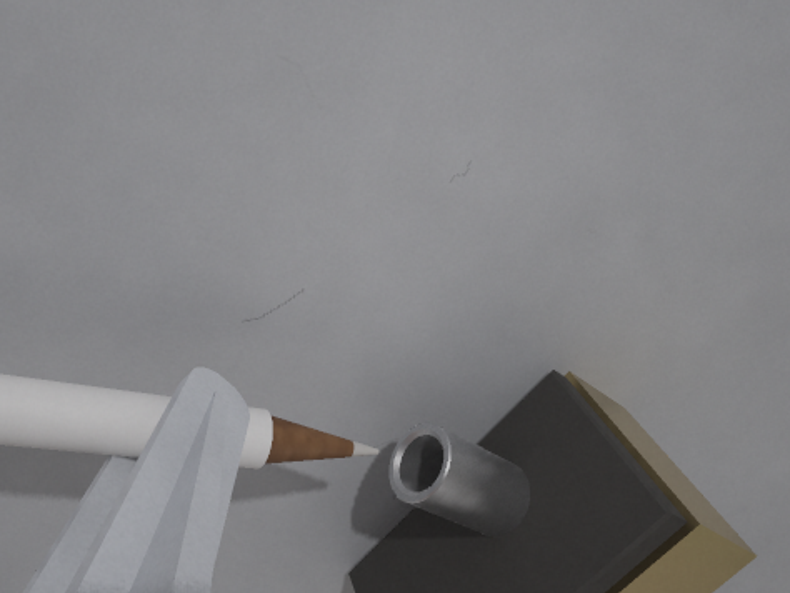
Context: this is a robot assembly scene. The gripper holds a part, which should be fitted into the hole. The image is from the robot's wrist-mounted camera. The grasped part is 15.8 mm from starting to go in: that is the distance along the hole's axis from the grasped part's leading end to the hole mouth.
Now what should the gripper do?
Tilt the part's tail end 15 degrees toward the top of the picture and 9 degrees to the near side, pivoting on its leading end. Shift the part 2 mm toward the top of the picture and 4 mm to the far side. Then push it straight in.
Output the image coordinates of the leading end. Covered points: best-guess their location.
(377, 451)
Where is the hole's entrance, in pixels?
(417, 461)
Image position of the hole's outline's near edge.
(437, 470)
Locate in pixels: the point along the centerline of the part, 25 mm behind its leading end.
(273, 440)
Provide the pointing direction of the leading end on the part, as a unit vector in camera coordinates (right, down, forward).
[0.88, 0.19, 0.44]
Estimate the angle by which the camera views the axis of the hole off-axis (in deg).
47 degrees
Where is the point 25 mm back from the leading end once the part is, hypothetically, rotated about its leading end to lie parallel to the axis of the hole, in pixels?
(290, 413)
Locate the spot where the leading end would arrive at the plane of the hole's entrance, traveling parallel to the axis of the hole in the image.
(425, 473)
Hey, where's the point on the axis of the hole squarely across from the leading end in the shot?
(370, 440)
